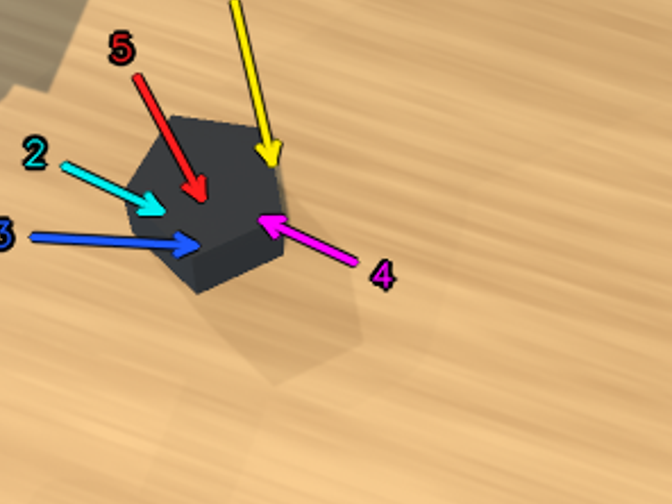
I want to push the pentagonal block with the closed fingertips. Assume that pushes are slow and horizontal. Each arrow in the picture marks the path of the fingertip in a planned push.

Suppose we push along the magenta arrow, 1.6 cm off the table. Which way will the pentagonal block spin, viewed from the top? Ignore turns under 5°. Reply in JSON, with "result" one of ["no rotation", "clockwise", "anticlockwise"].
{"result": "no rotation"}
